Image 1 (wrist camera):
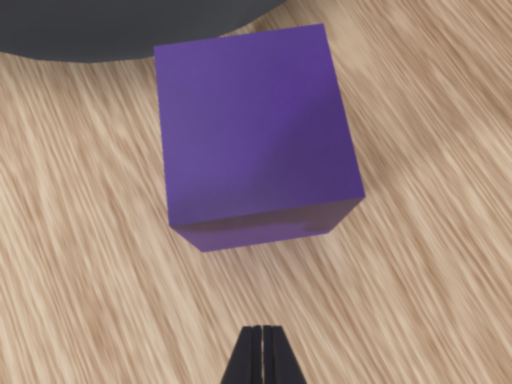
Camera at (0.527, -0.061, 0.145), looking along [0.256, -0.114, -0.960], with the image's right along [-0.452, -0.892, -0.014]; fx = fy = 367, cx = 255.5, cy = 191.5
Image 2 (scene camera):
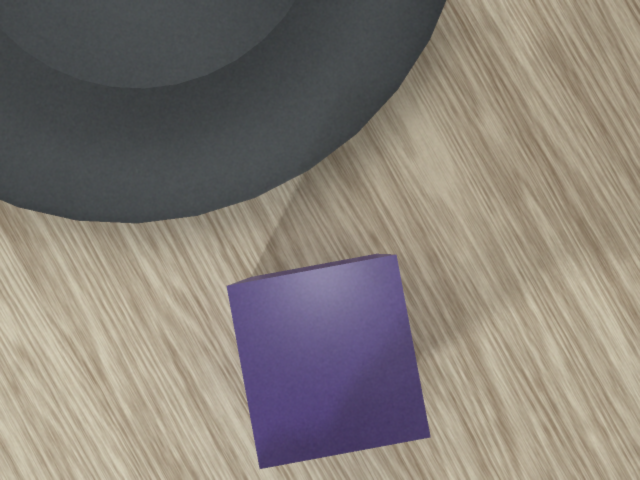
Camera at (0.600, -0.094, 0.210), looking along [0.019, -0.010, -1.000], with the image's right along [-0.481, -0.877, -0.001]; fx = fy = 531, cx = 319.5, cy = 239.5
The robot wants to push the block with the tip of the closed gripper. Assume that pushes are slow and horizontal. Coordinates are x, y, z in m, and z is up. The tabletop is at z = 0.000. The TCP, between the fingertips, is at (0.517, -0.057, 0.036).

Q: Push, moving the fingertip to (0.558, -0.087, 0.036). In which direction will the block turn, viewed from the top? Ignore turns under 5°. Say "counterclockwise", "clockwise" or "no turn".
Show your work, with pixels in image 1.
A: The push goes from (262, 337) to (289, 168).
In image 1, it goes mostly up.
The center of mass is at (254, 154). Projected to the push's height, it's at (253, 144).
The push's line passes right of the center of mass.
Pushing up, right of the center of mass, turns it counterclockwise.
Answer: counterclockwise
